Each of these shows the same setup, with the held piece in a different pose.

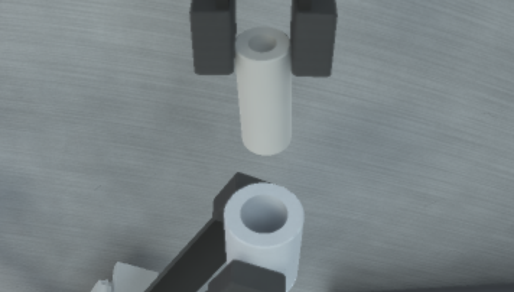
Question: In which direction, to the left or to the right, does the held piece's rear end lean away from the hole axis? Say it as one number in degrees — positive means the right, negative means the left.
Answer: -3
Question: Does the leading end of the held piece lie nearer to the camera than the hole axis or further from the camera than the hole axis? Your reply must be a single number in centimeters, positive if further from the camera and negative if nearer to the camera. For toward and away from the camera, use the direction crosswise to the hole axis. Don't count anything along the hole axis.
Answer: 0.5

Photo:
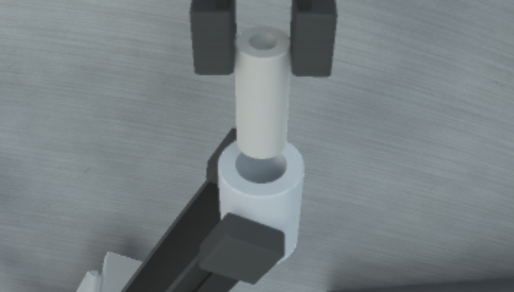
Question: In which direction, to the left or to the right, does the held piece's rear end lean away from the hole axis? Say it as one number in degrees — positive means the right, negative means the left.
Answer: 0
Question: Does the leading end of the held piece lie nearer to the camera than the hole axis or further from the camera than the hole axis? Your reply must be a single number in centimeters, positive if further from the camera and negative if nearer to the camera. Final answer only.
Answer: 0.0

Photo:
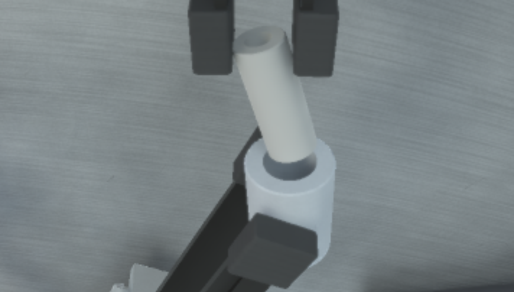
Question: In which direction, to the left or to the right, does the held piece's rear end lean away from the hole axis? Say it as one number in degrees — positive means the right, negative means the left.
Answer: -13
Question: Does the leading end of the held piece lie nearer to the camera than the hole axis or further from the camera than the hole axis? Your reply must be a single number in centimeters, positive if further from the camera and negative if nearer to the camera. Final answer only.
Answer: 0.2

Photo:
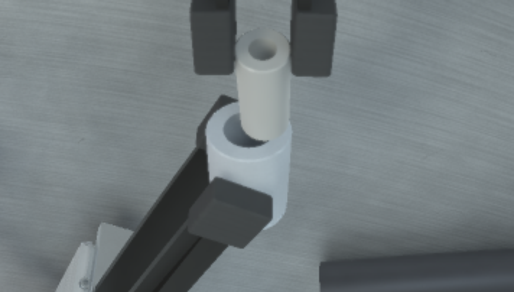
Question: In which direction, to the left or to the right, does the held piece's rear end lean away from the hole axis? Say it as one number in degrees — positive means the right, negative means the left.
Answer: -2
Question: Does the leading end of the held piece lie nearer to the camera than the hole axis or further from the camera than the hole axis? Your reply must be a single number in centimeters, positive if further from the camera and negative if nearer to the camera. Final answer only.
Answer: 0.0

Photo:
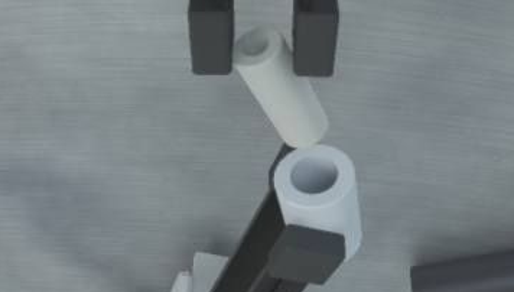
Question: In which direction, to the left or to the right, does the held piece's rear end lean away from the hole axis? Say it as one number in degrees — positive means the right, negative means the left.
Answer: -12
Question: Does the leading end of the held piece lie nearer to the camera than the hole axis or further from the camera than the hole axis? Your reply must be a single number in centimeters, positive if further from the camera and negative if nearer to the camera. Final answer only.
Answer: 0.0

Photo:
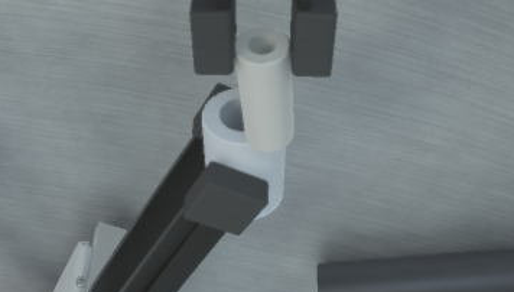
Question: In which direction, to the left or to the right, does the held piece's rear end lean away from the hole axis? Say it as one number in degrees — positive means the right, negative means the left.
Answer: -4
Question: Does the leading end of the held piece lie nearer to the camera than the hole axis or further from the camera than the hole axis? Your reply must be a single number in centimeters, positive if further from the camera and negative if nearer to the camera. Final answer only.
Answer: -0.7

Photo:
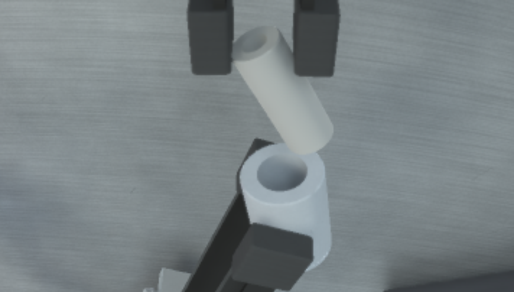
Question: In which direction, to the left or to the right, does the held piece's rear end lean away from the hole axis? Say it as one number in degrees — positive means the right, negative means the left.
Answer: -17
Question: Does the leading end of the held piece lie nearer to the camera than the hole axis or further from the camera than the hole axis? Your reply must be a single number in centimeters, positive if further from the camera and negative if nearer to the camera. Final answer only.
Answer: -0.1

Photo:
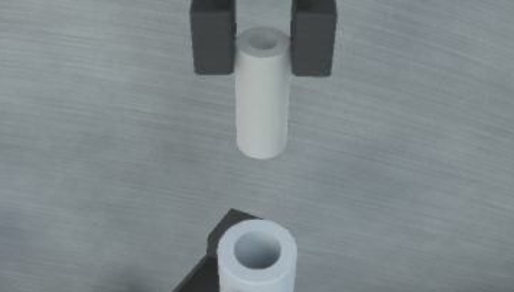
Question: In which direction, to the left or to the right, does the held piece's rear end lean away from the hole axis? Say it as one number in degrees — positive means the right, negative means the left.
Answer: 0
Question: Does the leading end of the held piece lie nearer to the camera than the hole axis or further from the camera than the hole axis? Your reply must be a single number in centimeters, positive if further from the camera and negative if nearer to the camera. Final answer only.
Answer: 0.9
